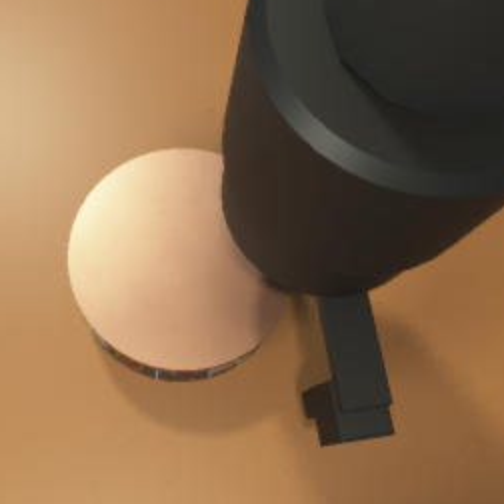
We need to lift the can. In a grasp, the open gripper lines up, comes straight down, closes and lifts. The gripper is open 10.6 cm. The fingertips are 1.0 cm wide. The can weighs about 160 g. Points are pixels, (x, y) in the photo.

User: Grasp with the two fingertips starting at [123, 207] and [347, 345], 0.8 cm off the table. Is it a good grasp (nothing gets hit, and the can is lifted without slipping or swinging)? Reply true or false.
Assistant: false
